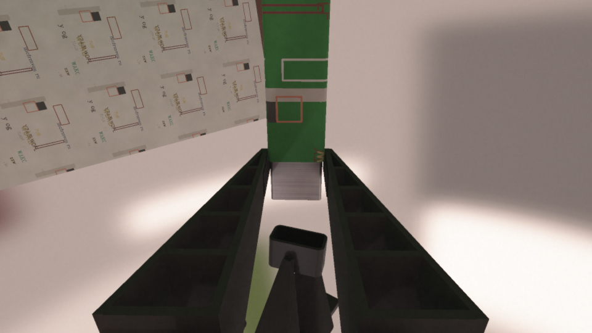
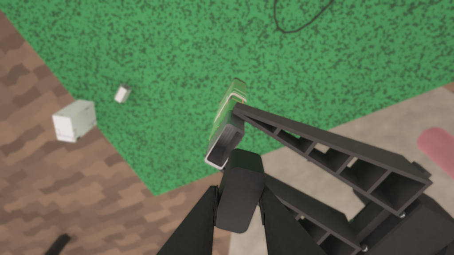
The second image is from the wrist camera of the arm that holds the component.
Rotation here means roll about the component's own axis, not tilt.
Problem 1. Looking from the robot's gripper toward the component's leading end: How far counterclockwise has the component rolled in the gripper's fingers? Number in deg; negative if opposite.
-18
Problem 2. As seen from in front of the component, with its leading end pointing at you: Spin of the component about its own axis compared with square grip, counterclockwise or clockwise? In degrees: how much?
18 degrees counterclockwise
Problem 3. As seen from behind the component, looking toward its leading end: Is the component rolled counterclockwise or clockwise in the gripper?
Clockwise
